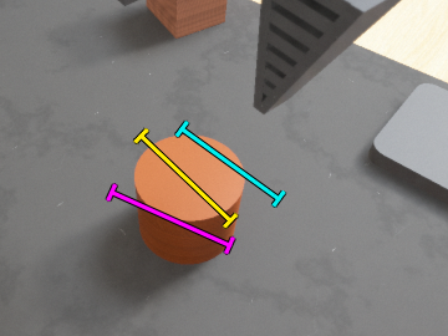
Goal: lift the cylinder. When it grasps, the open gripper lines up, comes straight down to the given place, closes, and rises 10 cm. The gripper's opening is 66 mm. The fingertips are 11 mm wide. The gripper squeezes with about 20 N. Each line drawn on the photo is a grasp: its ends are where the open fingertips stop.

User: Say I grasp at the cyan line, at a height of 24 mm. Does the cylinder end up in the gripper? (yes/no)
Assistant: no
